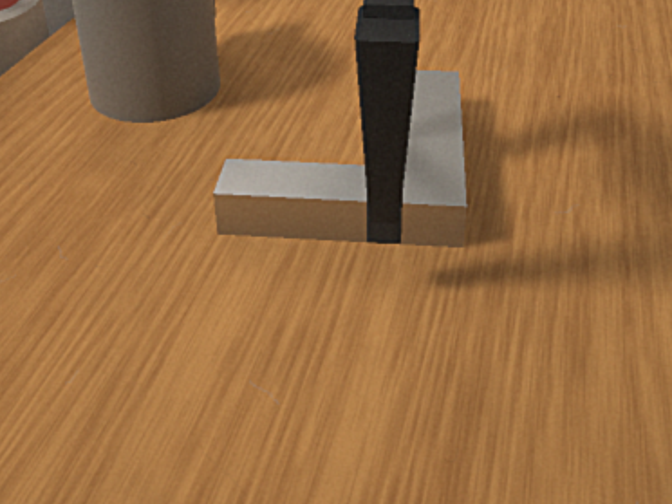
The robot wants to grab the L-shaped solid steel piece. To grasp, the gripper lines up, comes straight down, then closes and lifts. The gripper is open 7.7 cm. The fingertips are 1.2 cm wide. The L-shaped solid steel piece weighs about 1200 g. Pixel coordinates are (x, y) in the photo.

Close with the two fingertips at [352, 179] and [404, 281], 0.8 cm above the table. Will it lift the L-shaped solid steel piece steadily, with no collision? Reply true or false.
false
